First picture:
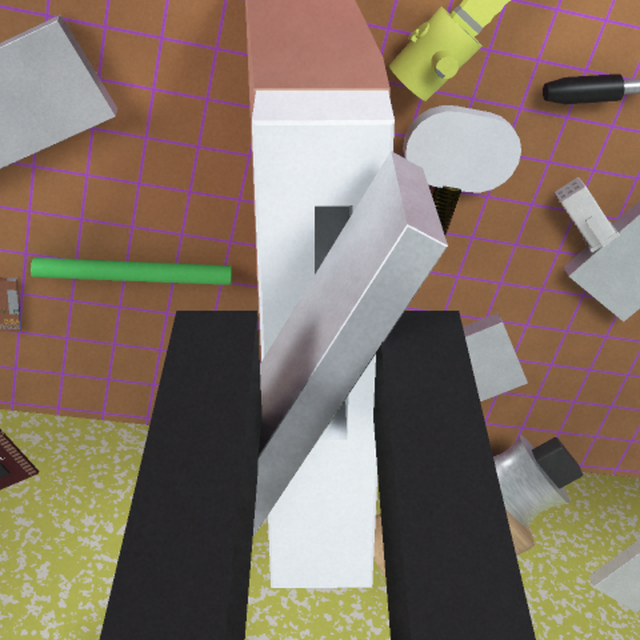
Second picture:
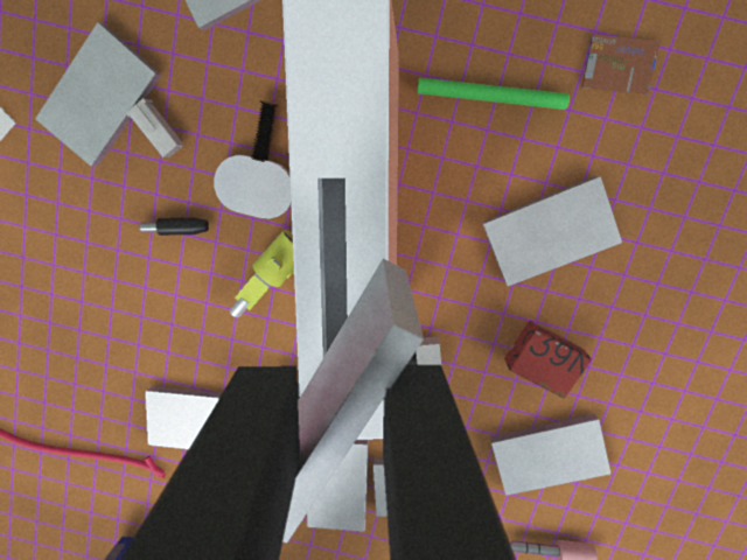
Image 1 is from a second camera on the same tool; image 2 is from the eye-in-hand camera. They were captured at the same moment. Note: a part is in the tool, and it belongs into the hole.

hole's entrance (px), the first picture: (332, 332)
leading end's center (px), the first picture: (325, 289)
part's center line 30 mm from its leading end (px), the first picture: (324, 370)
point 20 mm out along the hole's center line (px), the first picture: (334, 395)
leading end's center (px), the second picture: (339, 354)
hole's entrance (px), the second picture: (333, 288)
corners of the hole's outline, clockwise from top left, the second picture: (317, 178), (345, 178), (348, 387), (323, 388)
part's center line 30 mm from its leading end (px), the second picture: (335, 424)
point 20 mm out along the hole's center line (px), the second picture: (328, 310)
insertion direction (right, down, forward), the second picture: [-0.01, -0.25, 0.97]
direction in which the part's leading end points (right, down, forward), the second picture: [-0.04, -0.39, 0.92]
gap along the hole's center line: 8.3 mm
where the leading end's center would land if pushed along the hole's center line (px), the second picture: (340, 343)
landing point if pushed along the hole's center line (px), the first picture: (324, 267)
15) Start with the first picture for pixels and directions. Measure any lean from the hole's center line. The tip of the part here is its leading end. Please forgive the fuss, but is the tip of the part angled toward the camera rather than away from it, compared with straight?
No
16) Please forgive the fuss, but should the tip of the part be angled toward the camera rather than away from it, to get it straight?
Yes
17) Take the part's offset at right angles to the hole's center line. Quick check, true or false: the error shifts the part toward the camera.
True
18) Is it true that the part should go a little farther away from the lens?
Yes
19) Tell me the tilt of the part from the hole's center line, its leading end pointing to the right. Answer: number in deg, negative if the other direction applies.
1
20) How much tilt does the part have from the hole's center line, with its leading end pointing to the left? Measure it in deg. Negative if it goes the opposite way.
-1
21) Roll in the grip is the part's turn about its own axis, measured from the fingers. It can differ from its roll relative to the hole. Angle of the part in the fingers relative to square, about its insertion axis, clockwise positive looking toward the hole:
+29°
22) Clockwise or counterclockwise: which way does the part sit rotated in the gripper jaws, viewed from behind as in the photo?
Clockwise
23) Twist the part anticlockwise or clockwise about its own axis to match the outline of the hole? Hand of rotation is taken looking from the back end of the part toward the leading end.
anticlockwise
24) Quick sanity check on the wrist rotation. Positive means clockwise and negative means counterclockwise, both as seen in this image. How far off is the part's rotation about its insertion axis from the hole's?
29°
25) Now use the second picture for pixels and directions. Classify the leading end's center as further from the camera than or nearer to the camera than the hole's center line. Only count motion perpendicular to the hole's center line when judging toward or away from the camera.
further
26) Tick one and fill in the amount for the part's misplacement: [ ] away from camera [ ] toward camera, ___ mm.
Away from camera, 16.3 mm
